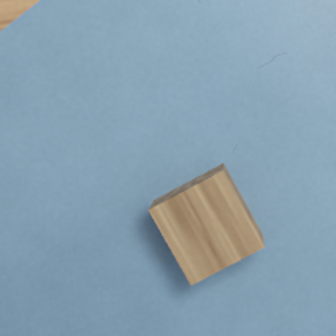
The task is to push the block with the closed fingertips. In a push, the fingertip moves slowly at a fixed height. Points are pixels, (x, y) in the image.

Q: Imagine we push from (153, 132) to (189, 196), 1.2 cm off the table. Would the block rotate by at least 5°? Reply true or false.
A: false

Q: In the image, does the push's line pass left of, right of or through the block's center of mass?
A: Through it

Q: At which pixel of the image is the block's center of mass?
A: (207, 223)
